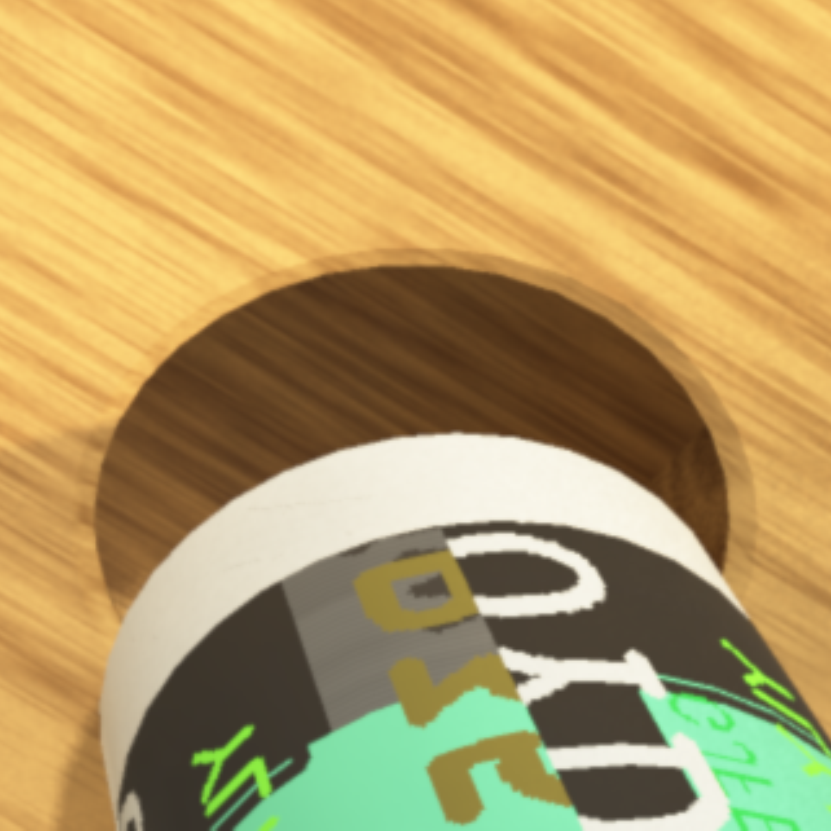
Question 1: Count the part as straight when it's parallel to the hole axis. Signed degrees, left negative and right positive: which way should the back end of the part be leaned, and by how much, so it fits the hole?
-9°
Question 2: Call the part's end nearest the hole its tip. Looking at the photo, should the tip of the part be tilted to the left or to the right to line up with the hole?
To the right.
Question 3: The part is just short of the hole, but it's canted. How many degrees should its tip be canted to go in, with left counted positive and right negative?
-9°
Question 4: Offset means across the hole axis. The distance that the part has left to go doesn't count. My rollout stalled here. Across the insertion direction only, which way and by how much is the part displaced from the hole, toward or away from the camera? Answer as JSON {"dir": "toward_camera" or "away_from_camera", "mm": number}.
{"dir": "away_from_camera", "mm": 6.9}
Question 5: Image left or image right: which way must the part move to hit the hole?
Image right
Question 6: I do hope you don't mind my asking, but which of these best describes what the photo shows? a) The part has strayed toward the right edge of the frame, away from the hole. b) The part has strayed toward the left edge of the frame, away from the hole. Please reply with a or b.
b
